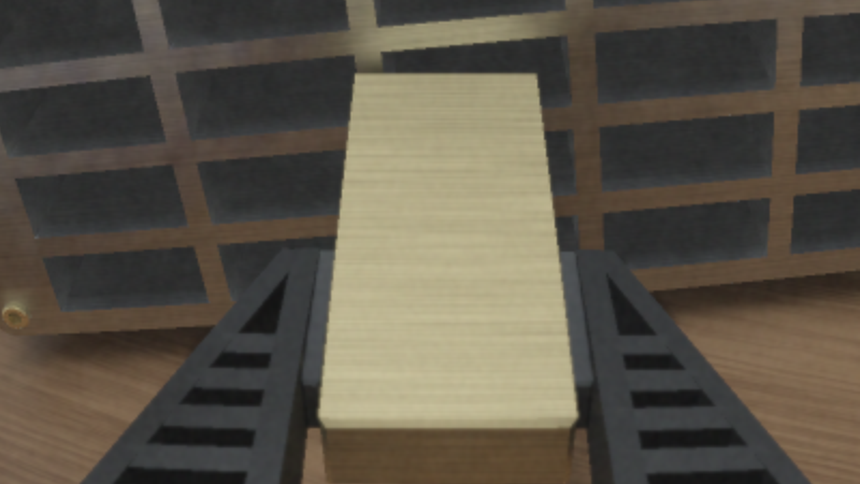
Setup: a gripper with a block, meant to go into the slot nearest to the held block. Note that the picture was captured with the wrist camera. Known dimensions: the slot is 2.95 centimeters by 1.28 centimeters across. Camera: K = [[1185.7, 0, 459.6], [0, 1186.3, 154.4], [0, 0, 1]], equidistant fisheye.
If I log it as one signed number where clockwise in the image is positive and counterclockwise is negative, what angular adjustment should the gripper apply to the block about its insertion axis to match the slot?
-6°
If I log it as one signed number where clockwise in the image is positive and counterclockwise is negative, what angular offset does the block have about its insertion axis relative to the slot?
6°
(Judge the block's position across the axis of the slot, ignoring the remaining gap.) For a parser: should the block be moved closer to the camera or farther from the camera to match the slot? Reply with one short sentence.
It should be moved closer to the camera.
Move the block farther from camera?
No
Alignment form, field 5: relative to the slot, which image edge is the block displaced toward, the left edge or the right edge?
Left edge
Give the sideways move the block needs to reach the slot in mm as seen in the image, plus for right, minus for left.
+5 mm
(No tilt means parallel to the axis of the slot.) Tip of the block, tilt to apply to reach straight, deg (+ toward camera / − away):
-4°
